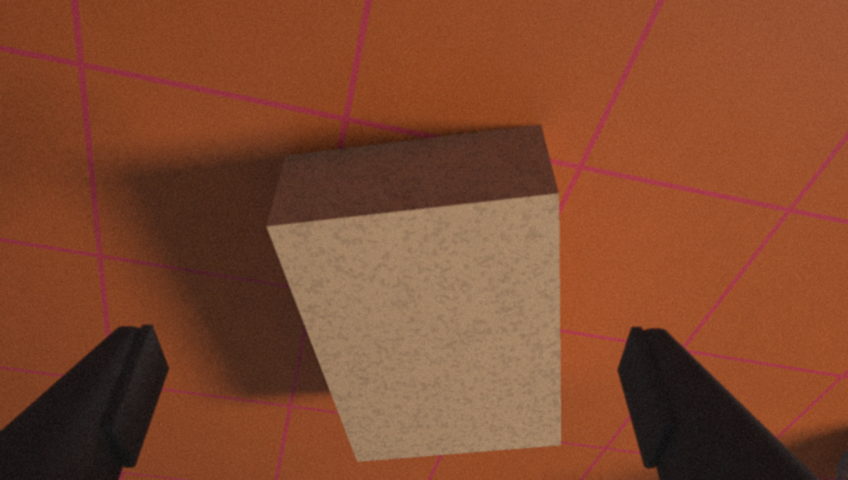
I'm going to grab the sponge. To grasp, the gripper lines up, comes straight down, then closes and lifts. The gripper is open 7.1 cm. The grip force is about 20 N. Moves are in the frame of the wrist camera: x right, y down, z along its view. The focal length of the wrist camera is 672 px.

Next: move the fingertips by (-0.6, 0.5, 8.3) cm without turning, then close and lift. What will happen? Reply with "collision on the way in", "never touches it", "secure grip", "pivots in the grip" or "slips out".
collision on the way in

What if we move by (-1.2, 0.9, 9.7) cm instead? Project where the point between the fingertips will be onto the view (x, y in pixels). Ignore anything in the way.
(369, 326)

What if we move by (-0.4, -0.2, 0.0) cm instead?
(367, 334)

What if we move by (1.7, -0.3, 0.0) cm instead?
(506, 328)

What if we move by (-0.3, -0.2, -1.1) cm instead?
(371, 342)
